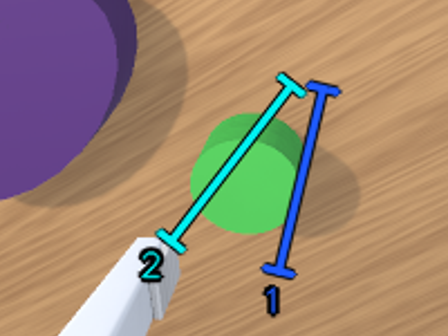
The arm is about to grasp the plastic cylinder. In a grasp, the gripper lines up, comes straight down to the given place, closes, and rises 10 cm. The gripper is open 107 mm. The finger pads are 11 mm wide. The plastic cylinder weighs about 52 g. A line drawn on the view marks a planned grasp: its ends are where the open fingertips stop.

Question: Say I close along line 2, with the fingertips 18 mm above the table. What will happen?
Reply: It's held firmly, and lifts cleanly.
